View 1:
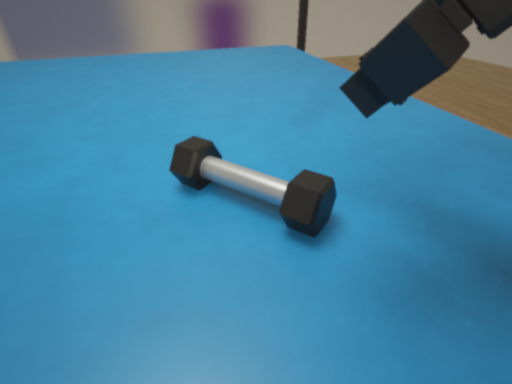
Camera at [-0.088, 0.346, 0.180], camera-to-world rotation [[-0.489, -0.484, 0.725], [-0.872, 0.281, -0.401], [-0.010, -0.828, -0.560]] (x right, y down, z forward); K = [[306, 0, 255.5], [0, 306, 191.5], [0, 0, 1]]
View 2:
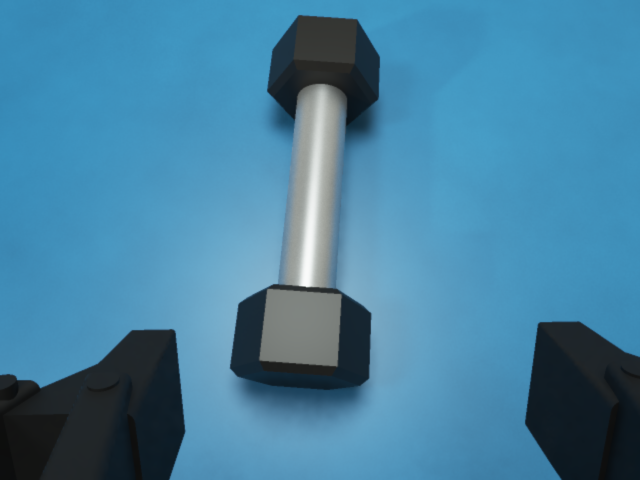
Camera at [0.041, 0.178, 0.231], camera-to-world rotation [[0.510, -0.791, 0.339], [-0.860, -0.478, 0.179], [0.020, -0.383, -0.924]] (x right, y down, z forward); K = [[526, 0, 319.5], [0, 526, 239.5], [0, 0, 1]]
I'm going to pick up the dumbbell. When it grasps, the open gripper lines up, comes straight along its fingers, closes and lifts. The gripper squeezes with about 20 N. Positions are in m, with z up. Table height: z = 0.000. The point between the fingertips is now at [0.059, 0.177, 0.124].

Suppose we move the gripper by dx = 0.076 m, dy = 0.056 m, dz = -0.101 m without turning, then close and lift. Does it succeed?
Yes.
